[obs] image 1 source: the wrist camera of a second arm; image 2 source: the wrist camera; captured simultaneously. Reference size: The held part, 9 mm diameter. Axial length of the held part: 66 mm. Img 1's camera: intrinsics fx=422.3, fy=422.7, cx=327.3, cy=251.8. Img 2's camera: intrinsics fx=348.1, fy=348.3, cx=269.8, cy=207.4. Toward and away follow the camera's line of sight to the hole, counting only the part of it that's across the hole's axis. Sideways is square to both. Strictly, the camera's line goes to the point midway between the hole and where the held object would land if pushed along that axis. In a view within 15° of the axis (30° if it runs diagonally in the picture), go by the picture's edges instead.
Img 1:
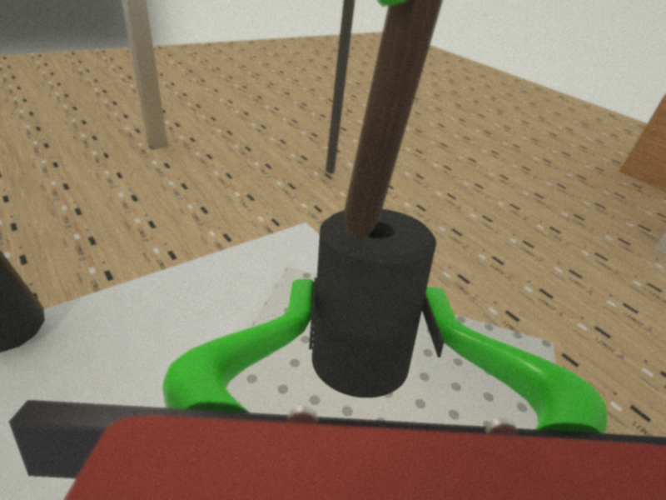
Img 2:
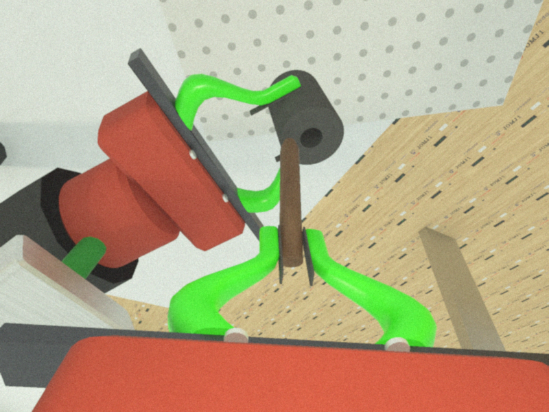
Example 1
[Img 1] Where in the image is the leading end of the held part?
[357, 231]
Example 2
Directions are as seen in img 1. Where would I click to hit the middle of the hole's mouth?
[374, 229]
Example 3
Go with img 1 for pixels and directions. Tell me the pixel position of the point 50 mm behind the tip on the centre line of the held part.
[412, 14]
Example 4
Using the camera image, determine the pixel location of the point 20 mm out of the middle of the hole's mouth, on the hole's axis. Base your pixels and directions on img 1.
[383, 159]
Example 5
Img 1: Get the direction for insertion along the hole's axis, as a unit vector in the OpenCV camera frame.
[-0.07, 0.87, 0.49]
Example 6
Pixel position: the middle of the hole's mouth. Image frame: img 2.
[311, 138]
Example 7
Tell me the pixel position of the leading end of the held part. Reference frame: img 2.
[289, 142]
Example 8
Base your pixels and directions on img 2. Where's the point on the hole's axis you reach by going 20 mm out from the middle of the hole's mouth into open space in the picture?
[321, 160]
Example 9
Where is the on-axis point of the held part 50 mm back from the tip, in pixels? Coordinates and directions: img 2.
[290, 226]
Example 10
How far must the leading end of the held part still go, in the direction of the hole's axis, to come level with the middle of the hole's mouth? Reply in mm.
4.0 mm
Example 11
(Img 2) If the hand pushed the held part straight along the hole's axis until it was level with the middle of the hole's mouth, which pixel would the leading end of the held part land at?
[287, 138]
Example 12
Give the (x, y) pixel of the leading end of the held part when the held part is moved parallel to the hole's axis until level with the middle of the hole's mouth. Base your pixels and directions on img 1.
[355, 245]
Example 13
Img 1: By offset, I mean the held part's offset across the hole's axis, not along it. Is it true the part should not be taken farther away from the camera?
No
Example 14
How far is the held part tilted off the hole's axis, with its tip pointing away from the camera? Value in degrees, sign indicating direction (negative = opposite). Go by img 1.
+12
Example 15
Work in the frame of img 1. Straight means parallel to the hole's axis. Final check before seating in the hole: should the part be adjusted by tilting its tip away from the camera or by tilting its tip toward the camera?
It should be adjusted by tilting its tip 12° toward the camera.
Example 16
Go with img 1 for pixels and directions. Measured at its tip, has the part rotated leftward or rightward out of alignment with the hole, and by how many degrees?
Leftward, 6°
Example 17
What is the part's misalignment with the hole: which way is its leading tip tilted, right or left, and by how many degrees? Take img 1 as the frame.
Left, 6 degrees
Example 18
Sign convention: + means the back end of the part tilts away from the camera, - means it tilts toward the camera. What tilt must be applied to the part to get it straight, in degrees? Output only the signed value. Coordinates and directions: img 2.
-6
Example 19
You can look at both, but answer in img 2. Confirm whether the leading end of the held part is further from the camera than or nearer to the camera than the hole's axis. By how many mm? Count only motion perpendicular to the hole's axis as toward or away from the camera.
Nearer, 5.4 mm
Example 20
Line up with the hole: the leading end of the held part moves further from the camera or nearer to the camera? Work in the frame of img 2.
Further
